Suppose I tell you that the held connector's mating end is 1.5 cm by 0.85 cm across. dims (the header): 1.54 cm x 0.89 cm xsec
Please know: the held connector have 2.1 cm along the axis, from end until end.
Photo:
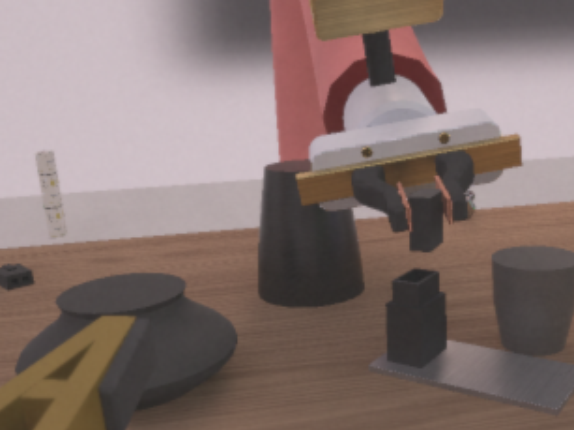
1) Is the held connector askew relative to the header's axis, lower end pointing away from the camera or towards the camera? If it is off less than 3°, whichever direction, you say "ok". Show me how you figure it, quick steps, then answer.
If it were straight, the held connector would be seen about 75° from end-on
It's seen about 75° from end-on
Its top leans 75 - 75 = 0°
Final answer: ok
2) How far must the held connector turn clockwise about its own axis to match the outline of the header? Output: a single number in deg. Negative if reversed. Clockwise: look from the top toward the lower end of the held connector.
+8
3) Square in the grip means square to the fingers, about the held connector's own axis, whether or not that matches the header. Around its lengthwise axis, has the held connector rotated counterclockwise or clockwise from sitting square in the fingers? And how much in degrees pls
Clockwise, 27°
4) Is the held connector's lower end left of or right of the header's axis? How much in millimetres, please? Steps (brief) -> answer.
Lower end at (426, 246), header at (415, 275)
Gap along the axis ≈ 11.4 mm
Pushed straight in, it lands at (427, 275)
Its miss has a component of 11.3 px right
Scale that way ≈ 2.57 px/mm
Offset = 11.3 / 2.57 = 4.4 mm
Final answer: Right, 4.4 mm
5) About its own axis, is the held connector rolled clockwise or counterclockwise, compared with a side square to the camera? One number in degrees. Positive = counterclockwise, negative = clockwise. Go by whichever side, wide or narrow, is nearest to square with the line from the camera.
-19
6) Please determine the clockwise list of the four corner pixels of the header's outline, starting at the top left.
(396, 279), (415, 268), (435, 271), (416, 282)
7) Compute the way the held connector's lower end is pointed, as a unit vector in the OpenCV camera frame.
[0.04, 0.96, 0.29]
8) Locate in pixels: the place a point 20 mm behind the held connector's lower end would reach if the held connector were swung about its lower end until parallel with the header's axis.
(426, 195)
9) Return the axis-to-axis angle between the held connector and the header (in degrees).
0°
